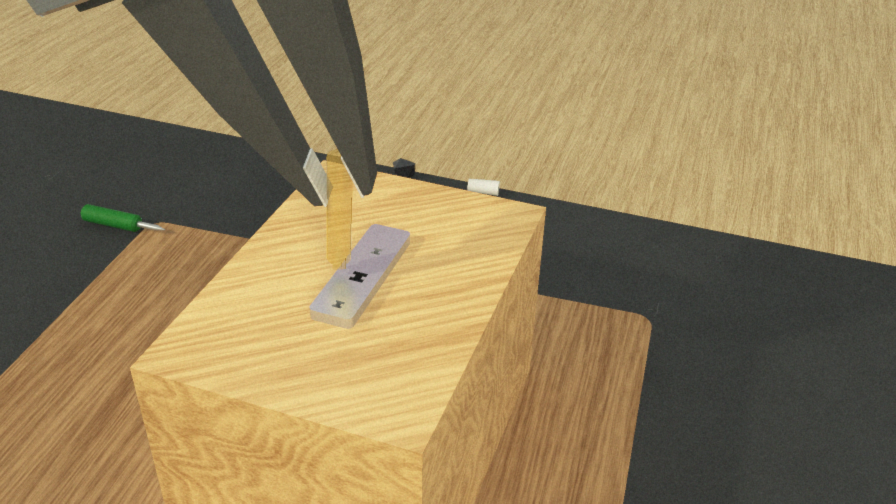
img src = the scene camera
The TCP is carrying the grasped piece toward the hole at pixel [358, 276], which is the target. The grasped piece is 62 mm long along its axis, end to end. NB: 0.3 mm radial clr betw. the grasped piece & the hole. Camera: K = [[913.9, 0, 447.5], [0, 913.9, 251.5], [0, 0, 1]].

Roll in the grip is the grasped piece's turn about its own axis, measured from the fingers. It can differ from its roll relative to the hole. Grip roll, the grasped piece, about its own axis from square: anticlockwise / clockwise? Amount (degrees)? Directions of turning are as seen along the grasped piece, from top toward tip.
Unclear from this view: somewhere between 1.0° anticlockwise and 30.0° anticlockwise. A closer look or another angle would help.
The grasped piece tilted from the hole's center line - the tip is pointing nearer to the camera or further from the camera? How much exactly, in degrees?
further, 2.0°
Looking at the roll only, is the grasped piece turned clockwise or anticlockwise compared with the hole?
anticlockwise
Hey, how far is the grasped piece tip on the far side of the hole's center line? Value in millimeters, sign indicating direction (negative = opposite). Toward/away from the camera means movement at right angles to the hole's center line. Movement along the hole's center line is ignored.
3.6
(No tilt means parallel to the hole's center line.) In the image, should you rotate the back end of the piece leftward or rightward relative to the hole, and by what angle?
Leftward, 3.3°
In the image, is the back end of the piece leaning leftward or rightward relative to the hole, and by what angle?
Rightward, 3.3°
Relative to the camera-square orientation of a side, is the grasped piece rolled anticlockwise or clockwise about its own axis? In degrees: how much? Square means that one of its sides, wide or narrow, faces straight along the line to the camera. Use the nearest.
Unclear from this view: somewhere between 15.0° clockwise and 14.0° anticlockwise. A closer look or another angle would help.
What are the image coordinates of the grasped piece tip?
(338, 265)
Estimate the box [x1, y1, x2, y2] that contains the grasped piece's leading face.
[332, 261, 345, 269]
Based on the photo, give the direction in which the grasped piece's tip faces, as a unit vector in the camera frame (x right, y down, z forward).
[-0.08, 0.78, 0.61]
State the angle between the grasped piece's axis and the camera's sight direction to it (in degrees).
50.9°
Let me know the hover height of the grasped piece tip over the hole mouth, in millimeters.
4.9 mm
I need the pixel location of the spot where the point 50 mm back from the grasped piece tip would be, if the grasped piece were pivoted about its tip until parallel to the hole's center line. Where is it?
(333, 177)
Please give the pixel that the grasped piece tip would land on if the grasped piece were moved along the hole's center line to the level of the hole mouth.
(339, 273)
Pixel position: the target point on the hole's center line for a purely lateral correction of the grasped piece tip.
(357, 268)
